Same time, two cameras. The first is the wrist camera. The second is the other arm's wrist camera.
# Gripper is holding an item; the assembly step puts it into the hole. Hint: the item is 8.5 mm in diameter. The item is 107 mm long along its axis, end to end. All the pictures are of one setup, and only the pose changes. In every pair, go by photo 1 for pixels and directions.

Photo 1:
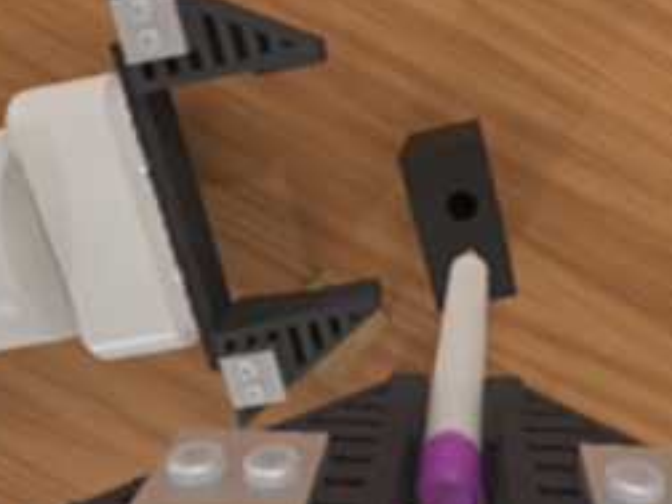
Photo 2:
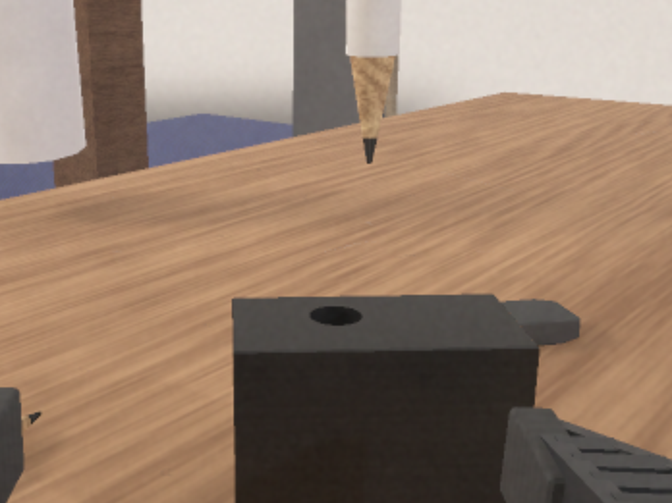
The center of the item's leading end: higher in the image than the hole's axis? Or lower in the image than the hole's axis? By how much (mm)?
Lower, 5 mm
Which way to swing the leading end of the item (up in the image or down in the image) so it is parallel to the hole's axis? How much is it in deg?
0.0°
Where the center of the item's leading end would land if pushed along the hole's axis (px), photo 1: (470, 222)
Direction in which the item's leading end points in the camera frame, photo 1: [0.07, -0.29, 0.95]
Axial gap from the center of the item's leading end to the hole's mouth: 27 mm

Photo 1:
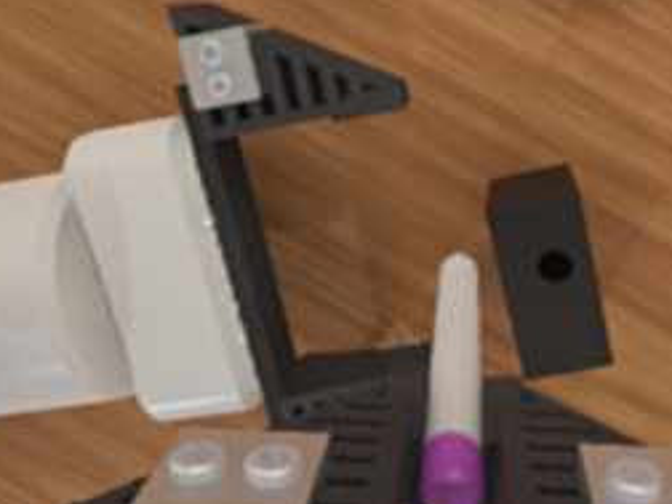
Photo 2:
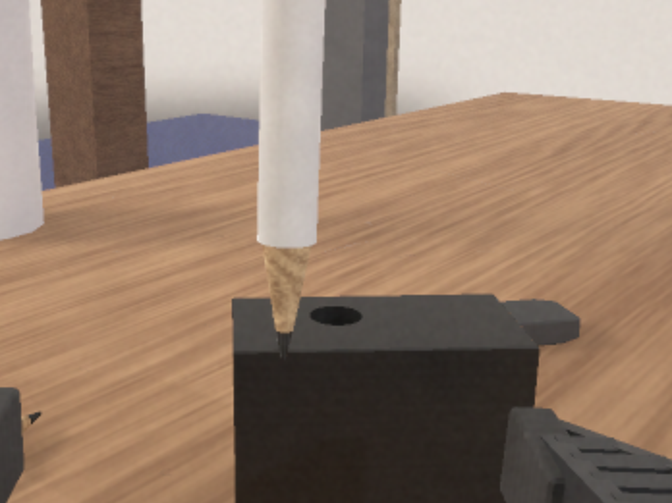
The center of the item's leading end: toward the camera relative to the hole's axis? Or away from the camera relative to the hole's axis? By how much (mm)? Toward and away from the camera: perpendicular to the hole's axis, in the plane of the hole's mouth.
Toward, 5 mm
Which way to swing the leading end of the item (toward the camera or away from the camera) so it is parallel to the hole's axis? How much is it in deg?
Away, 0.7°
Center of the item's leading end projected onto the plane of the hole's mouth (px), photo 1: (460, 246)
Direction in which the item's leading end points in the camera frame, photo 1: [0.04, -0.29, 0.96]
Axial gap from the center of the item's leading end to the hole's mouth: 2 mm

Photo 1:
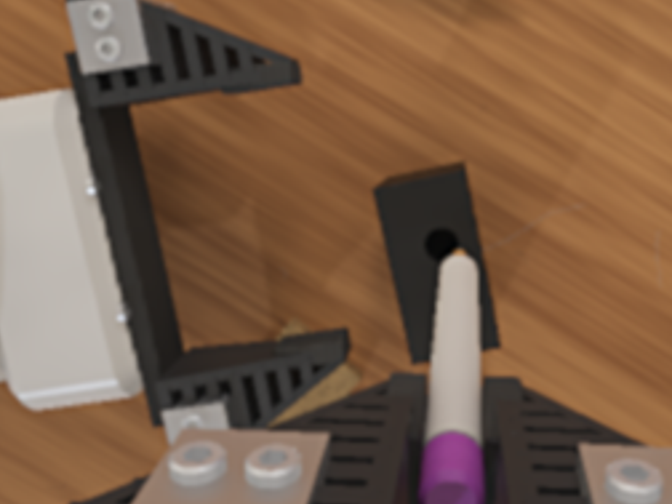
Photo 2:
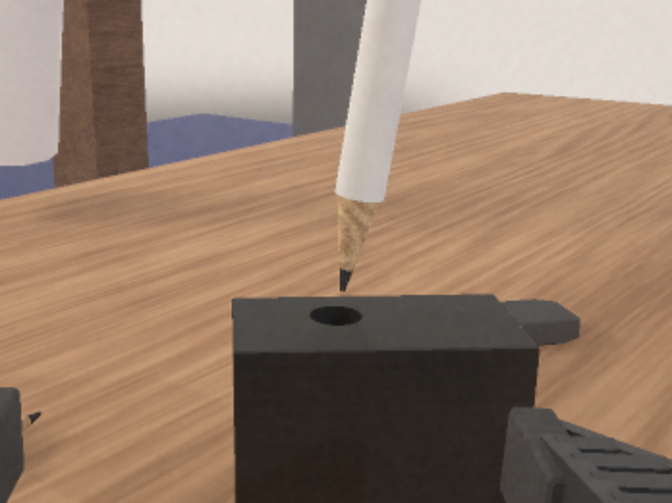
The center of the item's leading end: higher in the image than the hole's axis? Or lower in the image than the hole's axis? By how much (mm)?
Lower, 1 mm
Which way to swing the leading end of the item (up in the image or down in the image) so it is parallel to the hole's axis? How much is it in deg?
Down, 8.0°
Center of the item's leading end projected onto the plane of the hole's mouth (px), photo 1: (459, 247)
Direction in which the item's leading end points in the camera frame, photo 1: [0.04, -0.29, 0.96]
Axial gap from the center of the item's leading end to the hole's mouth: 3 mm
